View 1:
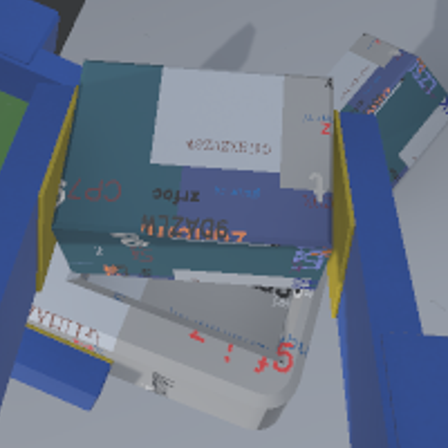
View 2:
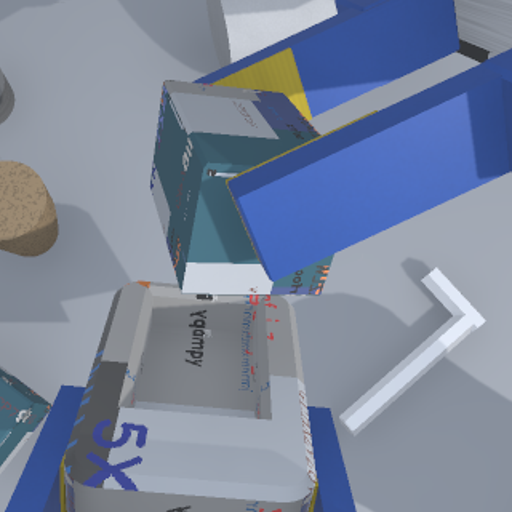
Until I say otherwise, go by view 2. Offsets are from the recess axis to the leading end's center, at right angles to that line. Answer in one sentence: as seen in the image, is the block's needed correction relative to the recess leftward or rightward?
Its needed correction is leftward.
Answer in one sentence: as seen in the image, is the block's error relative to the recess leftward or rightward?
Its error is rightward.
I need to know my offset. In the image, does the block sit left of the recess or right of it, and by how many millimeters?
Right of it, 3 mm
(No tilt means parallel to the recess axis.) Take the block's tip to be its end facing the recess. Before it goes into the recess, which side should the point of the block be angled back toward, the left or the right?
It should be angled back toward the right.
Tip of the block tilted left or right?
Left
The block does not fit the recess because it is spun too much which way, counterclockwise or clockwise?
counterclockwise
